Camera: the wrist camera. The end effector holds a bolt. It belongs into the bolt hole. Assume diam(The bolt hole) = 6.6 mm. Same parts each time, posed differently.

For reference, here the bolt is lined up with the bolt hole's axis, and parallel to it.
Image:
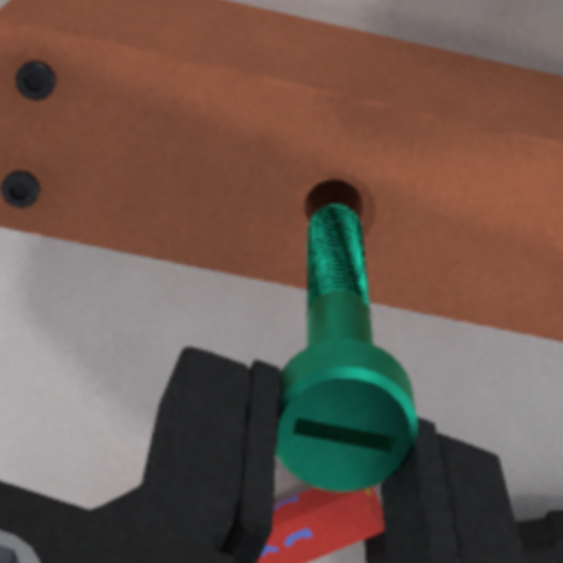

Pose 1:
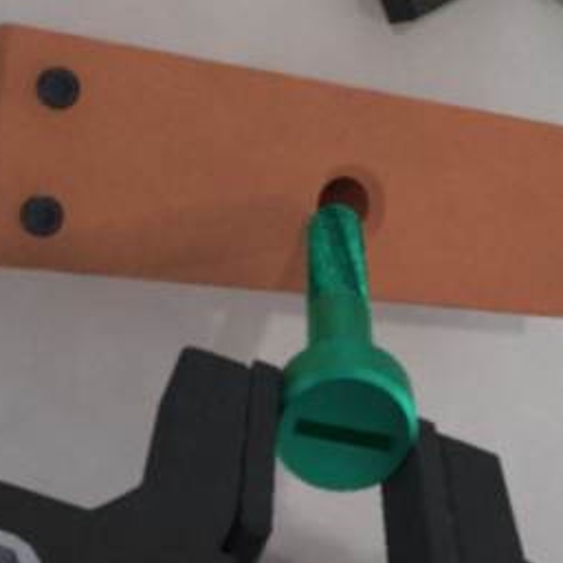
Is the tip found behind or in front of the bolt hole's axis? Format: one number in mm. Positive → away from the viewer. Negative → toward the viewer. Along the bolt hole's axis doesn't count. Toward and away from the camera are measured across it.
-3.4

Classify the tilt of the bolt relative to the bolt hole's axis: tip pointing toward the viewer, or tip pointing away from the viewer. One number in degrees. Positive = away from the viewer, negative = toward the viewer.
22.4

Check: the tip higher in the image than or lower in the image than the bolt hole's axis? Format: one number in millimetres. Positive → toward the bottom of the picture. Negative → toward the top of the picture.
2.7

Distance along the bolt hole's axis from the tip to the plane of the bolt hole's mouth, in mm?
4.1 mm

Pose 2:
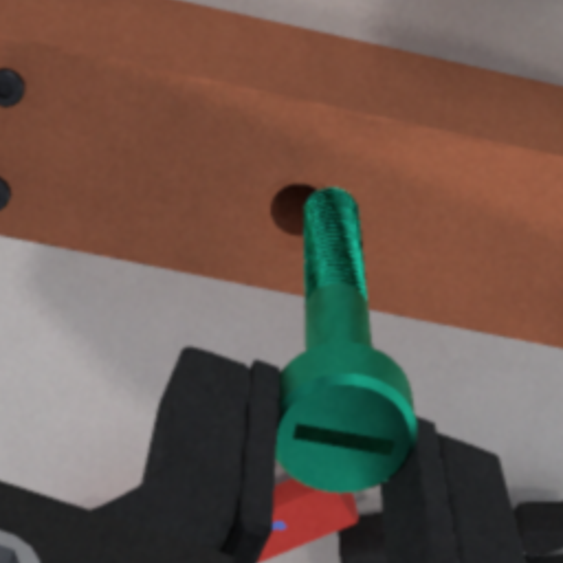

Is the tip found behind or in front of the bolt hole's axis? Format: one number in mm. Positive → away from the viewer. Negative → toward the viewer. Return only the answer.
-3.7

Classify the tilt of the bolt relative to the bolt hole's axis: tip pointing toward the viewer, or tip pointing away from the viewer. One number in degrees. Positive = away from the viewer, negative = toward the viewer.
-2.8

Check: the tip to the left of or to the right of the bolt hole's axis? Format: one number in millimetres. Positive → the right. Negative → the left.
3.5

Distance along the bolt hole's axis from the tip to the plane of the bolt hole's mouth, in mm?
7.7 mm
